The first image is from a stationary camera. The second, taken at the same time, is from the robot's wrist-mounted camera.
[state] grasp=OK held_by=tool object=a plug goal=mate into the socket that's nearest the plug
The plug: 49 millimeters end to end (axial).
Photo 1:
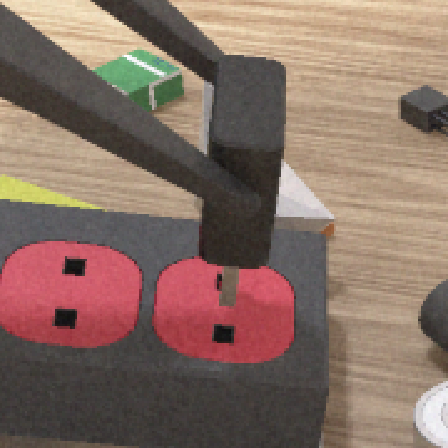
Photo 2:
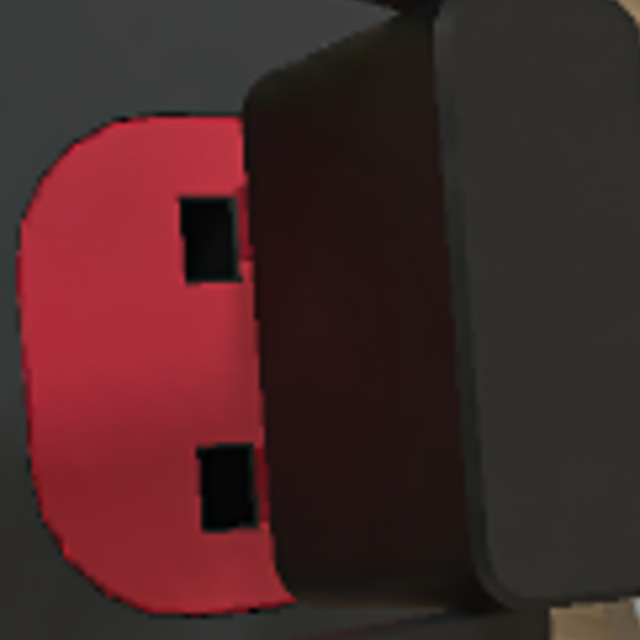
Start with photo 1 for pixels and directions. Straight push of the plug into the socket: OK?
Yes. It's lined up and straight, so slide it straight in.
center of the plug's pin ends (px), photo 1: [228, 274]
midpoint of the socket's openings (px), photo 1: [224, 307]
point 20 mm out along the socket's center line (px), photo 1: [232, 241]
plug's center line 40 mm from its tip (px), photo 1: [245, 133]
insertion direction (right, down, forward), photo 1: [-0.13, 0.76, 0.64]
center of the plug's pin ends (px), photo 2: [267, 353]
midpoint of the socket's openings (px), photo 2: [219, 363]
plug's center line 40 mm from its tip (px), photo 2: [499, 306]
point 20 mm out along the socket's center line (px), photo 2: [316, 343]
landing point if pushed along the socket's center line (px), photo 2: [219, 363]
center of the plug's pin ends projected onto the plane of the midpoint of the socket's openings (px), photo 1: [224, 307]
